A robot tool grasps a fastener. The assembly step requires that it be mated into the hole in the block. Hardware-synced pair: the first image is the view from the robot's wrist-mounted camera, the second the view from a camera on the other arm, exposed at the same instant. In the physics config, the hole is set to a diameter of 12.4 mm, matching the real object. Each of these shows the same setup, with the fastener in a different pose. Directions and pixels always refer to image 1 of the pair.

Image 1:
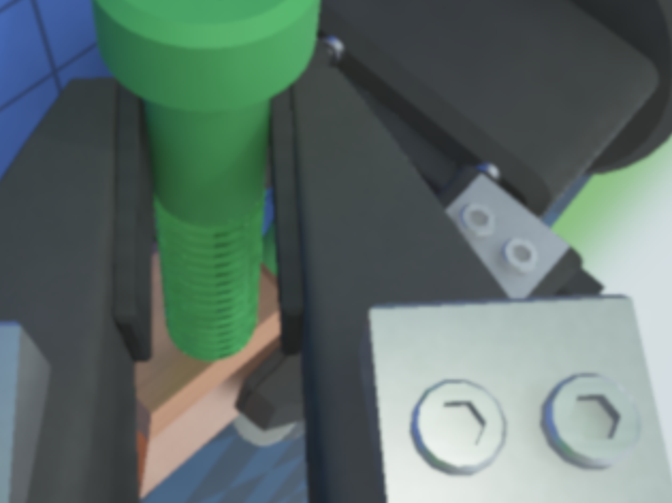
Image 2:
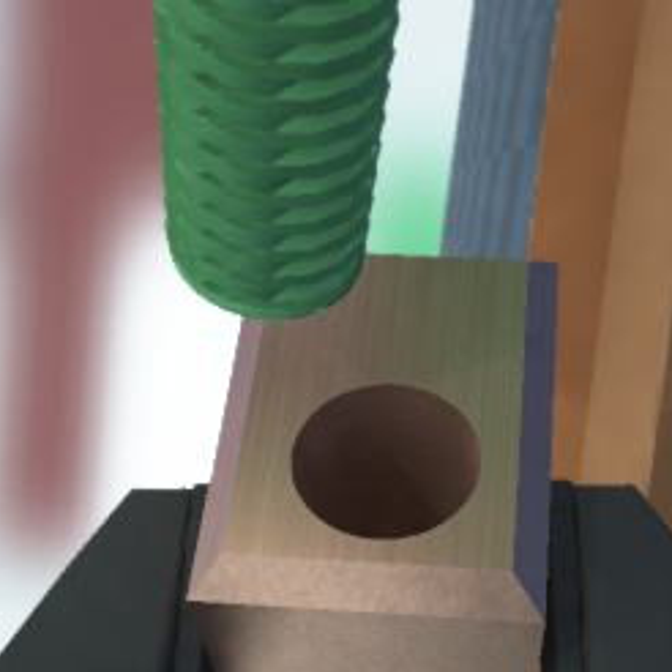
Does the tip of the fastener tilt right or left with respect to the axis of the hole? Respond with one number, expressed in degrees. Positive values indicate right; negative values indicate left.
7
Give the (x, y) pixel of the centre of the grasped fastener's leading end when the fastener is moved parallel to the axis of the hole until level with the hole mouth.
[203, 351]
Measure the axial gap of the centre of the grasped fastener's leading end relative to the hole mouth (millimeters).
11

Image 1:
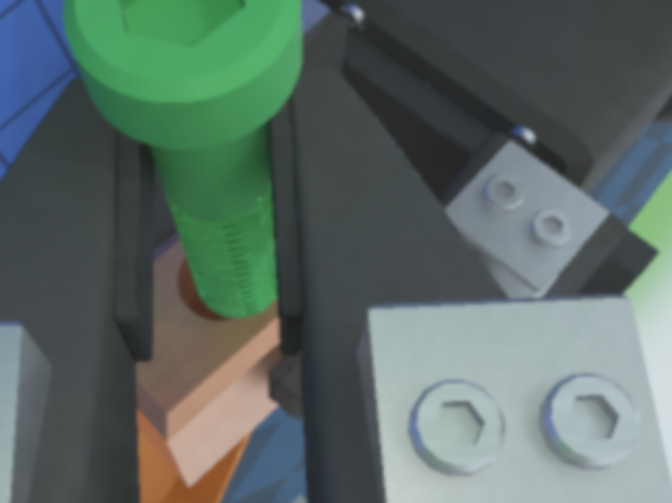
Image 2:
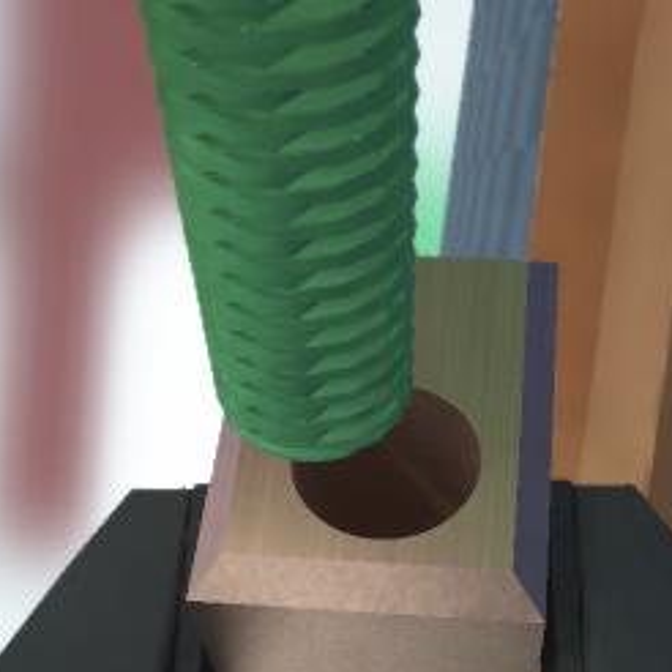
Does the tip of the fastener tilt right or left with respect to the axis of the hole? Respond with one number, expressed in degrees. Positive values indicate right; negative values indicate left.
3
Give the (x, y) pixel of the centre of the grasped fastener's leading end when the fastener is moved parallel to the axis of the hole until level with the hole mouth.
[241, 297]
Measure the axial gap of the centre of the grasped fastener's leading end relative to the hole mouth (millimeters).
7
